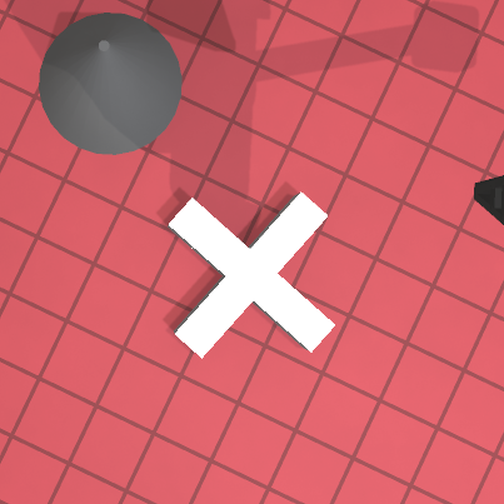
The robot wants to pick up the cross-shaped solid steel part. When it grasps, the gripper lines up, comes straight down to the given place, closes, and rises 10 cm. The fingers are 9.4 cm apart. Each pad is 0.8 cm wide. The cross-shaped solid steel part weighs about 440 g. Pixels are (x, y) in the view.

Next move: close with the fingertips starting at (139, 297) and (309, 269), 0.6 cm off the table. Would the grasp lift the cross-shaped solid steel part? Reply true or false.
true
